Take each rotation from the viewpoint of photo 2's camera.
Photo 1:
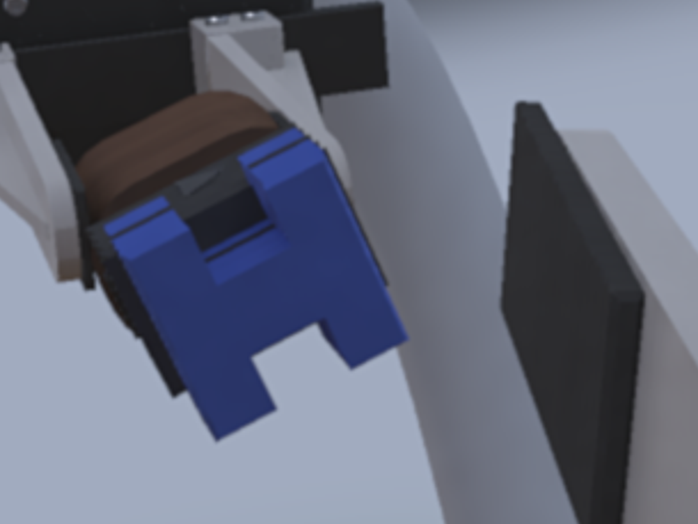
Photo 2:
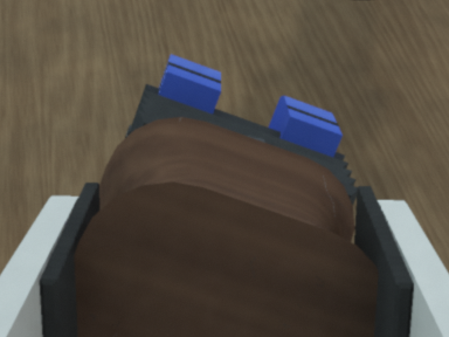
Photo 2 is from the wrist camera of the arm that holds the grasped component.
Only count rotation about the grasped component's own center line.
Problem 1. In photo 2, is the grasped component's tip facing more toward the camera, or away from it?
away
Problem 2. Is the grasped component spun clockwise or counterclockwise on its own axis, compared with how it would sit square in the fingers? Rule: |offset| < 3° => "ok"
clockwise
